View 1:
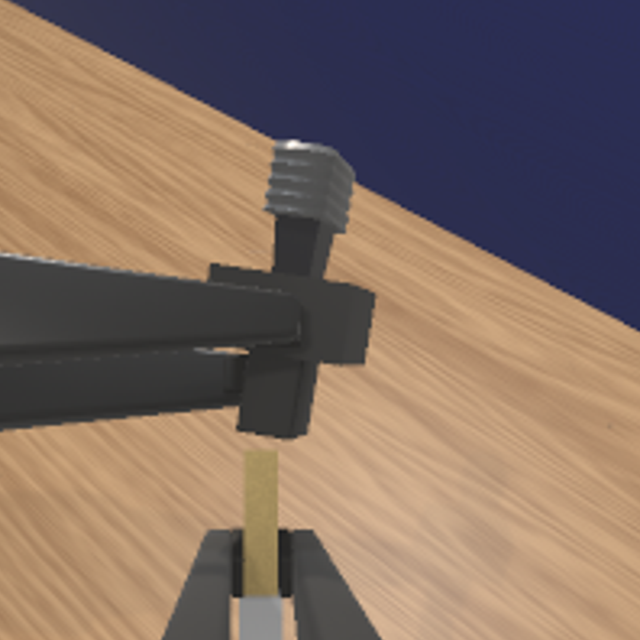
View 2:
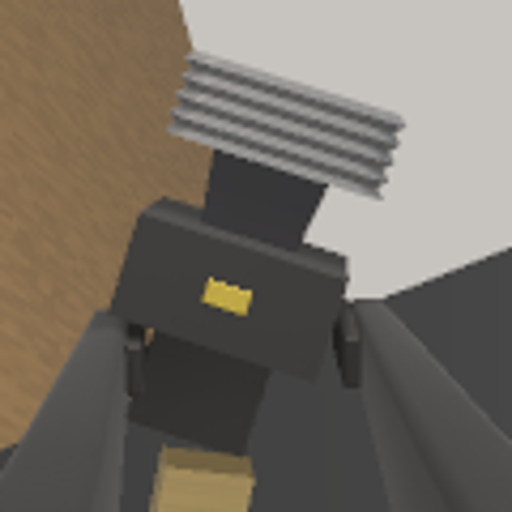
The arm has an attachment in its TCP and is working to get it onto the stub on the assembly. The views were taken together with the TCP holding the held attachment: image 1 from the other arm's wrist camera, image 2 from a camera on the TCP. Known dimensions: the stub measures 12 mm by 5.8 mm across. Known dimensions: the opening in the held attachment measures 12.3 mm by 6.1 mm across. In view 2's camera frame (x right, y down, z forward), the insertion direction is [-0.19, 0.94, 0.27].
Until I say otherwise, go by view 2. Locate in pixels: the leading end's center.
[187, 430]
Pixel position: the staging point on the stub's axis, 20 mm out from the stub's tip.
[237, 324]
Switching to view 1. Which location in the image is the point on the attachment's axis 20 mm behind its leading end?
[290, 321]
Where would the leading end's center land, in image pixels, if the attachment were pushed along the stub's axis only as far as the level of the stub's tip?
[272, 450]
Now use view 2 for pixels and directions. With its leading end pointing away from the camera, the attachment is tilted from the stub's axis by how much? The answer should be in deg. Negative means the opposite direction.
-10
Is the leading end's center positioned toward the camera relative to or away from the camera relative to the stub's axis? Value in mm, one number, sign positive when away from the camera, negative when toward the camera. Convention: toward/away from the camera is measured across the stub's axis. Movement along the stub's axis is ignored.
1.7
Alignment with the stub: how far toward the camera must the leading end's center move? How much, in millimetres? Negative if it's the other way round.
1.7
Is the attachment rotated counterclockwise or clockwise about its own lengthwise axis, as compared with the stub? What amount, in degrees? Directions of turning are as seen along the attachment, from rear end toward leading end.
15° clockwise
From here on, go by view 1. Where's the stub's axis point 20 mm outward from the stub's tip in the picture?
[260, 336]
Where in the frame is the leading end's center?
[272, 432]
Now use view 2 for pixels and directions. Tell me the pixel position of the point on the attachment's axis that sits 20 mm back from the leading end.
[232, 289]
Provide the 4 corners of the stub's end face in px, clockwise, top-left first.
[162, 446], [248, 456], [254, 477], [165, 467]
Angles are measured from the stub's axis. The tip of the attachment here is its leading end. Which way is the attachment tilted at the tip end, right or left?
Left
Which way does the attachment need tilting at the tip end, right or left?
Right
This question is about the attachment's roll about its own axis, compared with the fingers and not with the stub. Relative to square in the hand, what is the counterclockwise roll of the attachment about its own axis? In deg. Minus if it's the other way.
-6
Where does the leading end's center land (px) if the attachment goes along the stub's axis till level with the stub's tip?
[183, 450]
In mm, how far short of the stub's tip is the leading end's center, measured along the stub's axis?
3.1 mm
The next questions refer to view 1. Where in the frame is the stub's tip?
[260, 449]
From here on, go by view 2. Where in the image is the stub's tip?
[208, 461]
